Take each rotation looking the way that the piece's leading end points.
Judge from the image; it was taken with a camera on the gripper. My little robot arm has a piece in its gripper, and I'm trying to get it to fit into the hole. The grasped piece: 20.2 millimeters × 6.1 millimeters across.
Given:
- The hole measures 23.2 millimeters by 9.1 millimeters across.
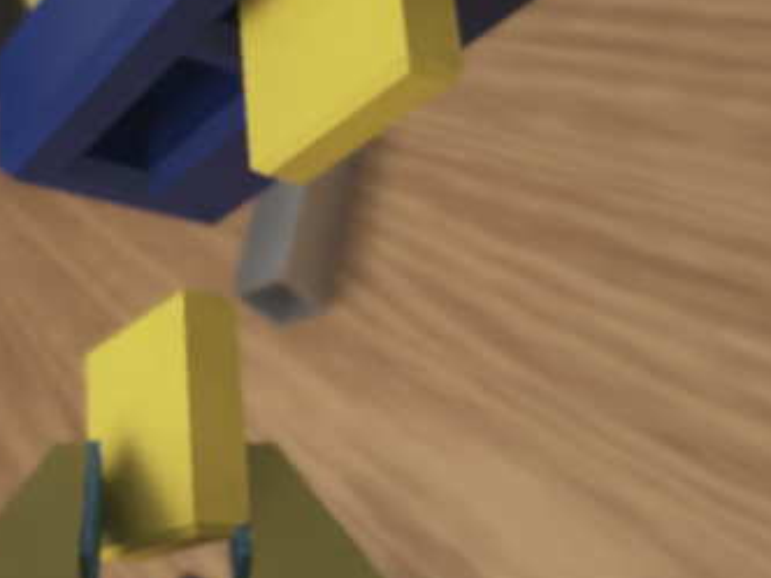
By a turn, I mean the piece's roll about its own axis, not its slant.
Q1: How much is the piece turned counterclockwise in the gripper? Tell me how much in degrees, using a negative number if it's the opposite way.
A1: -30
